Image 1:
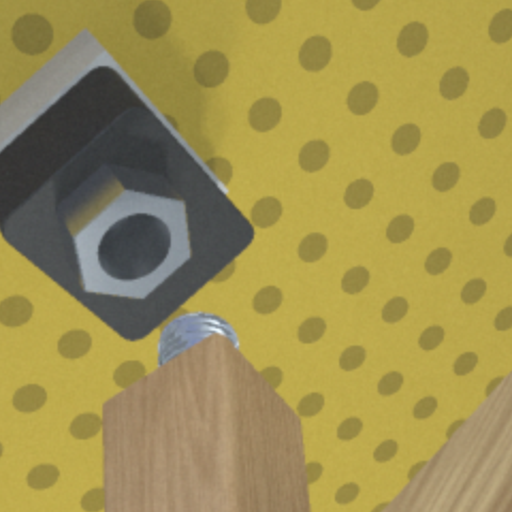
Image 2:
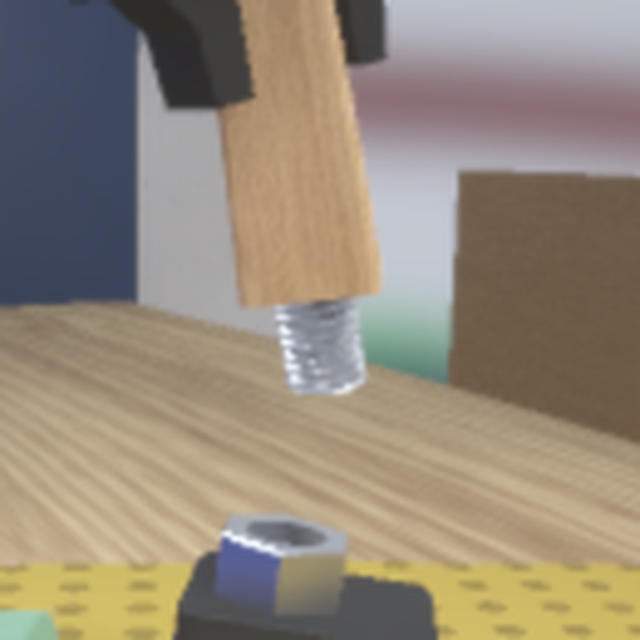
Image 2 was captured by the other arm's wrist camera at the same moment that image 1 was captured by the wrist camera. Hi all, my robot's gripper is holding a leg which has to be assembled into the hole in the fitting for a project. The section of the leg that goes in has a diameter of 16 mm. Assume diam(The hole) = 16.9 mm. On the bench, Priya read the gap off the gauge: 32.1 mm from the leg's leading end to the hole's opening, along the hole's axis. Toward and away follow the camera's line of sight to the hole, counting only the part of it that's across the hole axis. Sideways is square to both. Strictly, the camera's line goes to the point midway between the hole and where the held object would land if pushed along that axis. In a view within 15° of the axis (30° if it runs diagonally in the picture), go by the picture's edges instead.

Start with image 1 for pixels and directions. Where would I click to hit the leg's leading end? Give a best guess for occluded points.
(198, 343)
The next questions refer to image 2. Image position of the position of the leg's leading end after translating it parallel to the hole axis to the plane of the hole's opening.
(303, 536)
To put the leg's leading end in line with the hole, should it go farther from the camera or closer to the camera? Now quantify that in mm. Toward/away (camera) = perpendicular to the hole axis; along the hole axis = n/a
Farther, 1 mm
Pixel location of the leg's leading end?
(327, 383)
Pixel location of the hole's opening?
(286, 533)
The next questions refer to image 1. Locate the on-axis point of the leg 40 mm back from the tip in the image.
(207, 489)
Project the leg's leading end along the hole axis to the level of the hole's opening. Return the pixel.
(141, 258)
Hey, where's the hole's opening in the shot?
(134, 247)
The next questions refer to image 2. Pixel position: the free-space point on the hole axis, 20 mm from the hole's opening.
(301, 438)
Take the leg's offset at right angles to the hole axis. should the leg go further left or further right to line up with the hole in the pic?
further left
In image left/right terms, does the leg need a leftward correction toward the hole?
Yes
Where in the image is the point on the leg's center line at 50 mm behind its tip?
(291, 136)
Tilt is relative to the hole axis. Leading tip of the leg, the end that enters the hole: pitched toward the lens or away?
Away
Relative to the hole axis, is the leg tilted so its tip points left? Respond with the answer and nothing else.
No
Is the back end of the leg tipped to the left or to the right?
left
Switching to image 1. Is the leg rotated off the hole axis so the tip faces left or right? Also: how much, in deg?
Right, 17 deg
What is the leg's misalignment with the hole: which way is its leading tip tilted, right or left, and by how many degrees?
Right, 17 degrees
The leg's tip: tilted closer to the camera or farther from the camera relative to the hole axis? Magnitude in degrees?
Farther, 13 deg
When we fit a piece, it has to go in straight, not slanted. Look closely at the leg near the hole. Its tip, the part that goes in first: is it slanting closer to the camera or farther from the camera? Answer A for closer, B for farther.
B
